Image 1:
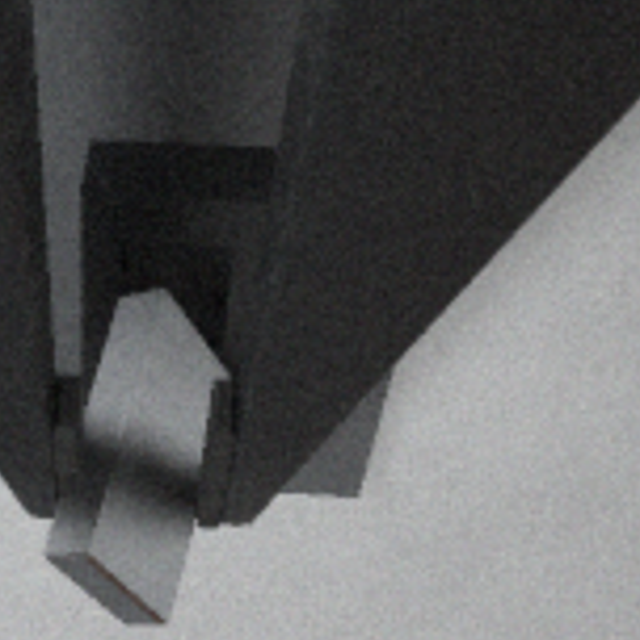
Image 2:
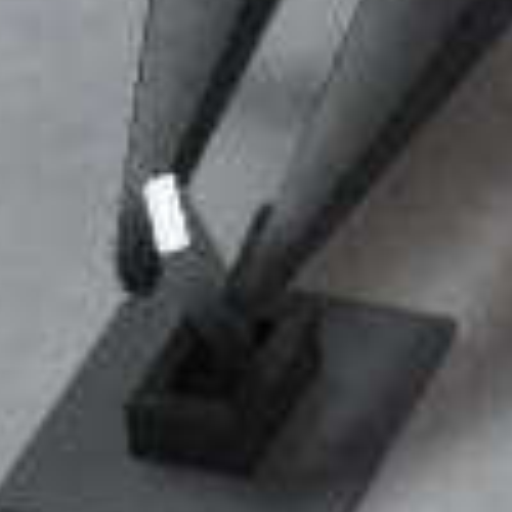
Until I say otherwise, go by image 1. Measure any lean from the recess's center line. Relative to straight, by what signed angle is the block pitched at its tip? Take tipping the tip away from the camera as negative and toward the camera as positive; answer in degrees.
+19°

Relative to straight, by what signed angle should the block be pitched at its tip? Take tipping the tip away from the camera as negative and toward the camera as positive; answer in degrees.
-19°

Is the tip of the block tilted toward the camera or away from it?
toward

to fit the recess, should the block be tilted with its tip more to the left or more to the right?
left

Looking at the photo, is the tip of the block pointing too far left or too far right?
It's pointing too far right.

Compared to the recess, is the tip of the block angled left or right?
Right.

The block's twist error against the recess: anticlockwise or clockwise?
The twist error is anticlockwise.

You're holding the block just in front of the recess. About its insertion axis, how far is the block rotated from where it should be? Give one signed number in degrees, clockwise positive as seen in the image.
-30°

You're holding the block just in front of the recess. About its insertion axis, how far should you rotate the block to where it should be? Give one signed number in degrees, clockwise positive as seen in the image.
+30°

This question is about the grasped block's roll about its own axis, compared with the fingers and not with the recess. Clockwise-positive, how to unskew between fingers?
+32°

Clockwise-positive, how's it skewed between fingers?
-32°

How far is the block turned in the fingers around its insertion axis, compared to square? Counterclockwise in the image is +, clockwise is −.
32°

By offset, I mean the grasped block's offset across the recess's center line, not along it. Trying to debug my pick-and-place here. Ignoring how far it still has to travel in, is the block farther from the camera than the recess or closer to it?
Closer

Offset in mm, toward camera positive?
2.1 mm

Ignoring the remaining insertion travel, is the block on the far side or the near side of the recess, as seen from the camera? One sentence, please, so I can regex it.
It is on the near side.

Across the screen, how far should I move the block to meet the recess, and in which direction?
0.9 mm to the left
